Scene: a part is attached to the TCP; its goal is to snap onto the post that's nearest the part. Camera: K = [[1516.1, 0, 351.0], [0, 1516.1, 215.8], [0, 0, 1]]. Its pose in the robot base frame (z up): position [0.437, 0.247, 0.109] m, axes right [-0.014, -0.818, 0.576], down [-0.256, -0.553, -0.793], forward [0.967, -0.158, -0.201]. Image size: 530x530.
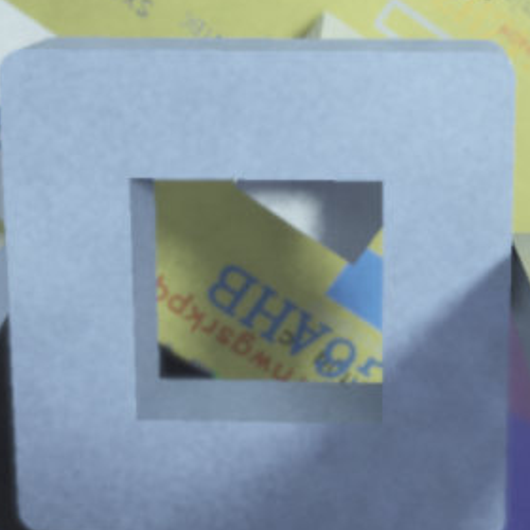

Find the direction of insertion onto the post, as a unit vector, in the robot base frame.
[1.00, -0.02, 0.00]
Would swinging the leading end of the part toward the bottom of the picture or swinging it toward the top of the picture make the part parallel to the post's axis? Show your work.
Leading end at x=271, y=270
10 mm back along its center line: x=258, y=299
If it were straight, that would be at x=265, y=304
The difference has a component of 4.6 px toward the top of the picture
At about 11.44 px/mm, that's 4.6 / 11.44 = 0.4 mm
Its back end leans asin(0.4 / 10) = 2° that way, so its leading end points toward the bottom of the picture
Answer: up
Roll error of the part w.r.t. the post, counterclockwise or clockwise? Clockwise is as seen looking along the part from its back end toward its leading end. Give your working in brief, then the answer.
Across its leading end, its midline runs from x=41, y=267 to x=503, y=273
Matched to the post, that would run from x=78, y=136 to x=458, y=400
So it's rolled about 35° counterclockwise
Answer: counterclockwise
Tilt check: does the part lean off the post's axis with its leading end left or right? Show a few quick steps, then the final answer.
Leading end at x=271, y=270
10 mm back along its center line: x=258, y=299
If it were straight, that would be at x=265, y=304
The difference has a component of 6.3 px left
At about 11.98 px/mm, that's 6.3 / 11.98 = 0.5 mm
Its back end leans asin(0.5 / 10) = 3° that way, so its leading end points right
Answer: right
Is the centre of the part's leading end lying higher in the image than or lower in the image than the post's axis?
lower
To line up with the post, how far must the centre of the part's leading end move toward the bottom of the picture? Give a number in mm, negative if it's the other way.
-8.6
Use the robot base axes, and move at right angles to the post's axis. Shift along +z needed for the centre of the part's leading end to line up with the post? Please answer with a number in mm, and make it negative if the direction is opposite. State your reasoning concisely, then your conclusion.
Move right ≈ 5.8 mm, along [-0.01, -0.82, 0.58]
Move toward the bottom of the picture ≈ -8.6 mm, along [-0.01, -0.58, -0.82]
z: 5.8 × 0.58 + -8.6 × -0.82 = 10.4 mm
Answer: 10.4
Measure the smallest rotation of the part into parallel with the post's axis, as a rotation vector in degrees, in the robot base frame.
[0, 0, 4]
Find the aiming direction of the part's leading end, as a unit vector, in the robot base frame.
[1.00, -0.08, 0.00]
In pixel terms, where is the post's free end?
x=336, y=167
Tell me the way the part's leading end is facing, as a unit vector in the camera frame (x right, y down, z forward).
[0.05, -0.21, 0.98]
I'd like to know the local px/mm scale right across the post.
11.0
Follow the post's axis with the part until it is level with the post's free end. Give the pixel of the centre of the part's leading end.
x=273, y=258
